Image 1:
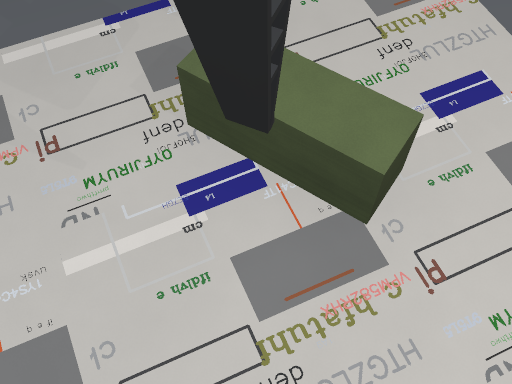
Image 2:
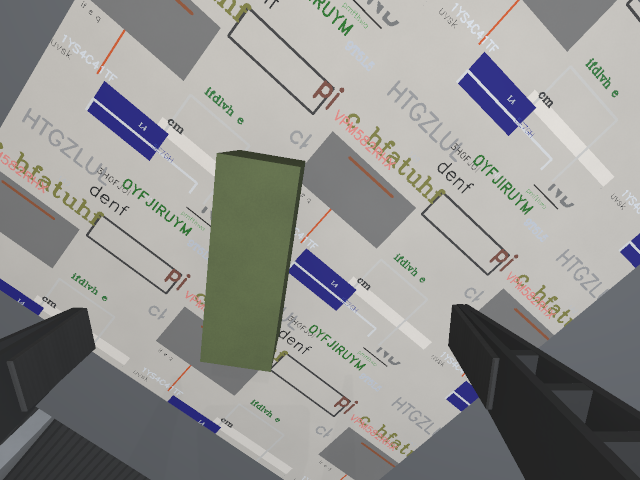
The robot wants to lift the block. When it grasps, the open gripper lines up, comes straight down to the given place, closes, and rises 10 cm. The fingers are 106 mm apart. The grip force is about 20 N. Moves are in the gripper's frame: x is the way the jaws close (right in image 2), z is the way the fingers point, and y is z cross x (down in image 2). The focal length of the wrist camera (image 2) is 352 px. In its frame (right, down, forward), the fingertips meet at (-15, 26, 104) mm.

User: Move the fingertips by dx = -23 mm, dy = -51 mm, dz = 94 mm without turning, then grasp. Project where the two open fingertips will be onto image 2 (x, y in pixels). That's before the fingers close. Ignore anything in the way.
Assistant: (143, 145) and (349, 141)

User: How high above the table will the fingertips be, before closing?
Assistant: 31 mm

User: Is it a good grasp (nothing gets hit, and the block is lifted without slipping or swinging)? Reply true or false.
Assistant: false
